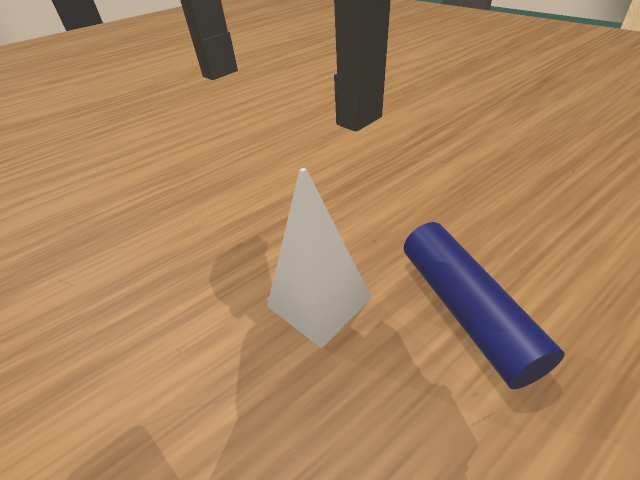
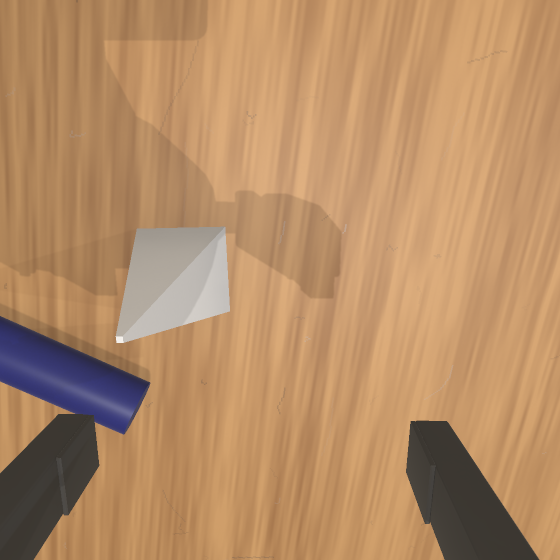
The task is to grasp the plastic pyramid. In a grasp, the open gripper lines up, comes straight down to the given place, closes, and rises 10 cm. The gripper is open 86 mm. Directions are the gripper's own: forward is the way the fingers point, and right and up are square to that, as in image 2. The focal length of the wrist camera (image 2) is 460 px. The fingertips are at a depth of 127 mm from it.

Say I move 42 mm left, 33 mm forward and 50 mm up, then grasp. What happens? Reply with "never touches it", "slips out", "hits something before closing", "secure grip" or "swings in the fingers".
never touches it

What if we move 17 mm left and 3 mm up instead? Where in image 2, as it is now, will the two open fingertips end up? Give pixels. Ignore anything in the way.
[34, 429] and [345, 435]

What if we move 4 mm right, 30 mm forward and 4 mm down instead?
[146, 400] and [398, 404]

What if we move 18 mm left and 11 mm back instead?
[7, 465] and [345, 472]

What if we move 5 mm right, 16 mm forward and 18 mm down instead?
[136, 460] and [405, 465]

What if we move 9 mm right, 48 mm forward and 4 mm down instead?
[173, 376] and [400, 379]

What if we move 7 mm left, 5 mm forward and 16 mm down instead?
[88, 477] and [376, 483]

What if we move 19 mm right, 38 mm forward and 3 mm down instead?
[194, 387] and [435, 391]
